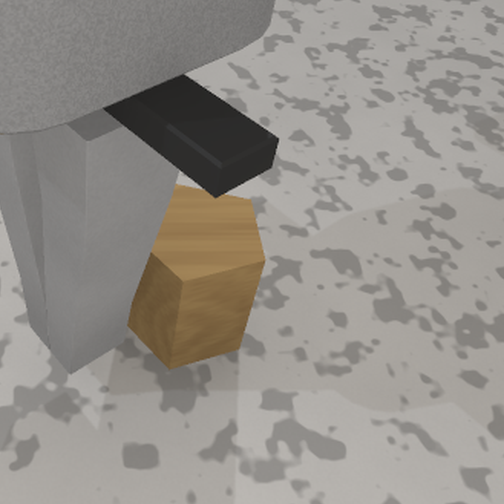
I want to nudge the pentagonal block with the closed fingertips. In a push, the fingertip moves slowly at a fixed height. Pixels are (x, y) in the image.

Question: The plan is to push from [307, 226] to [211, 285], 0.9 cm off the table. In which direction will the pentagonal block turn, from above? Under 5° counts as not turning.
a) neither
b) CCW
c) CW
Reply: a
